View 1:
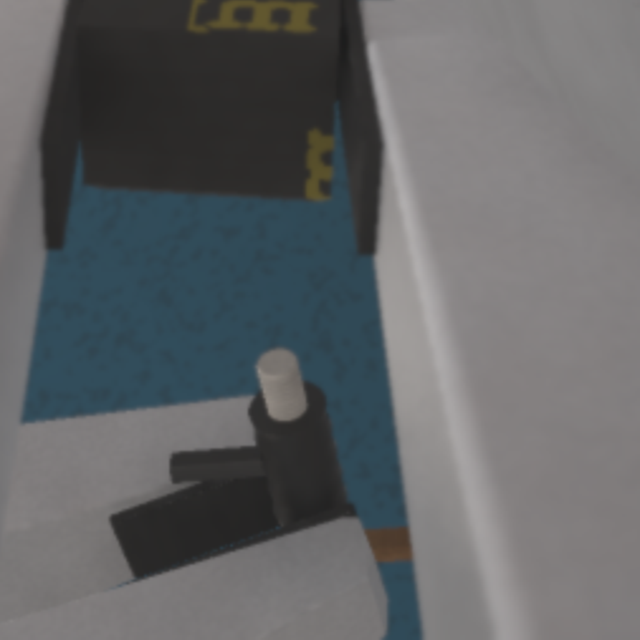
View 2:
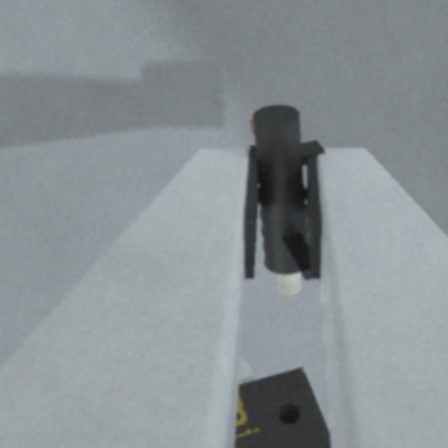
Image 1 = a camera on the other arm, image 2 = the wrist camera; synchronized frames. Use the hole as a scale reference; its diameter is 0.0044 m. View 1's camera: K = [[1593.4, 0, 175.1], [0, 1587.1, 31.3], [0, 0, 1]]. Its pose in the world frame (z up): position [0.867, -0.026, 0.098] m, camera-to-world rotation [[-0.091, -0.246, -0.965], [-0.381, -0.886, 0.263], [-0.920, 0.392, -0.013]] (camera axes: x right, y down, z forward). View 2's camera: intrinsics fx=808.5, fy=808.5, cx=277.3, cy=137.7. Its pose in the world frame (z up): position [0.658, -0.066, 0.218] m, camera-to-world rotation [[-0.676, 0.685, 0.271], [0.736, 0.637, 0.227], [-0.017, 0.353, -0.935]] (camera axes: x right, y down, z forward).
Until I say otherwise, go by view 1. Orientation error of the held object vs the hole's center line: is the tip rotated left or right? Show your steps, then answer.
Tip at (276, 362)
20 mm back along its center line: (312, 510)
If it were straight, that would be at (271, 510)
The difference has a component of 40.5 px right
At about 9.82 px/mm, that's 40.5 / 9.82 = 4.1 mm
Its rear end leans asin(4.1 / 20) = 12° that way, so its tip points left
So: left
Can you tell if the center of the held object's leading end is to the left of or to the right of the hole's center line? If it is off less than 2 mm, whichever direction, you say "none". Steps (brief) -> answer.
Tip at (276, 362), hole at (221, 117)
Gap along the axis ≈ 28.9 mm
Pushed straight in, it lands at (285, 110)
Its miss has a component of 63.4 px right
Scale that way ≈ 11.55 px/mm
Offset = 63.4 / 11.55 = 5.5 mm
So: right
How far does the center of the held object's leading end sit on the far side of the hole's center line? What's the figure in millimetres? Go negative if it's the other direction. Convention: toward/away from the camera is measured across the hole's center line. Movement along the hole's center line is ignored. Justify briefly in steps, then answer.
View 1: tip at (276, 362), hole at (221, 117)
View 2: tip at (289, 288), hole at (289, 413)
Let g be the gap along the axis, d the offset away from view 1's camera, and s the offset to the right in view 1
s ≈ 5.5 mm
In view 1 it looks 23.5 mm out along the axis: 0.84 g - 0.55 d + 0.01 s = 23.5
In view 2 it looks -0.1 mm across the axis (right is positive): 0.96 d - 0.27 s = -0.1
Solving: g = 28.9 mm, d = 1.4 mm
So: 1.4
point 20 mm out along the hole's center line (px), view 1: (219, 298)
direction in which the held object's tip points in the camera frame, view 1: [-0.21, -0.86, -0.47]
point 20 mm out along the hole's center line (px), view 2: (289, 348)
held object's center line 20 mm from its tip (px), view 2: (281, 186)
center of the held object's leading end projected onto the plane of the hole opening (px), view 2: (288, 386)
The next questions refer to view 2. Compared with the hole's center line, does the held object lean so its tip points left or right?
right
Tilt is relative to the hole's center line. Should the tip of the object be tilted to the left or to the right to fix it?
The tip should be tilted to the left.
